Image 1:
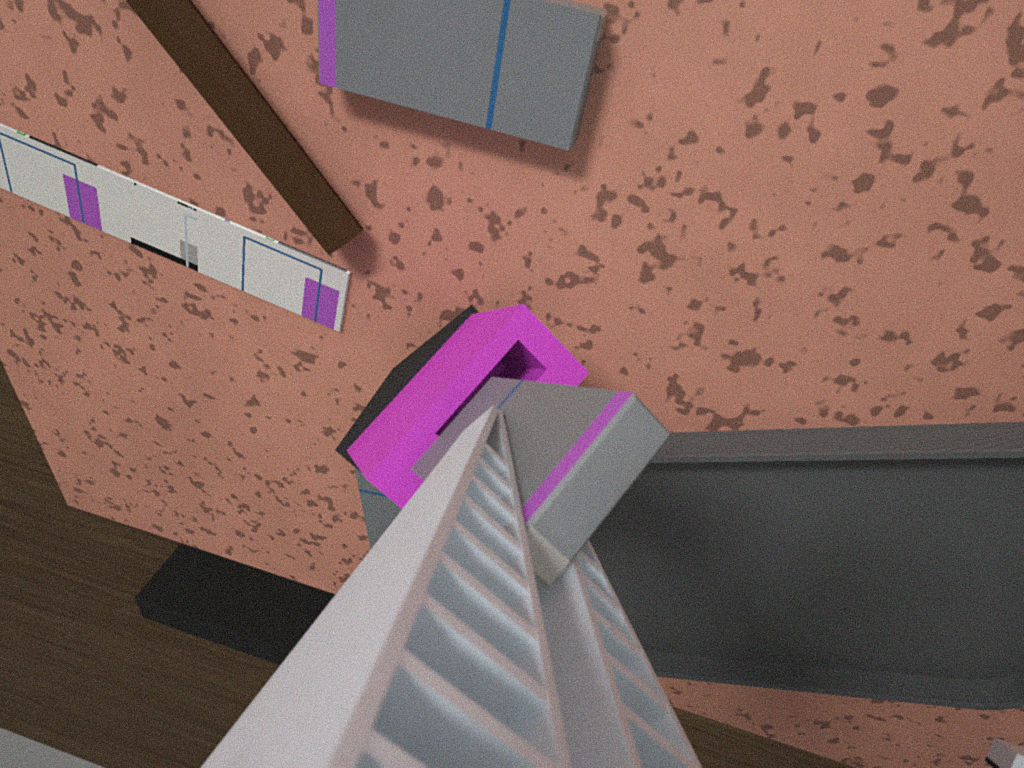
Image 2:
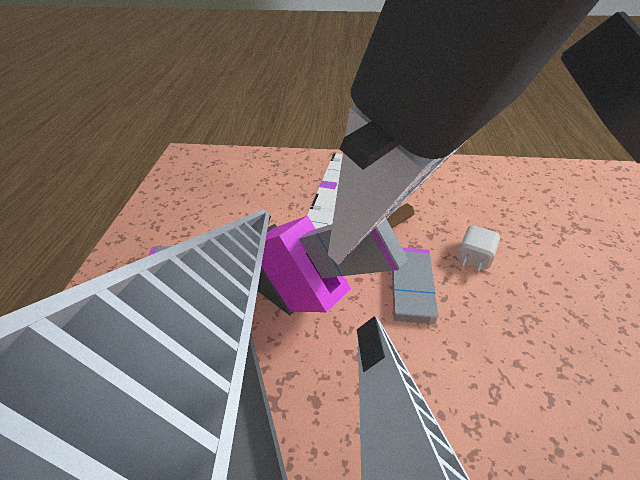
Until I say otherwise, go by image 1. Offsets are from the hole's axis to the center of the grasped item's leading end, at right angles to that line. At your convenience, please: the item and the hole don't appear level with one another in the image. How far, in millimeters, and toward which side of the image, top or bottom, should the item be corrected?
Toward the top, 11.1 mm
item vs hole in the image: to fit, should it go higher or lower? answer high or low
high
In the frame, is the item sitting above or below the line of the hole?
Below
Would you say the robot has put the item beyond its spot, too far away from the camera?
No
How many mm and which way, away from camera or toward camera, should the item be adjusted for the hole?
4.7 mm away from the camera.
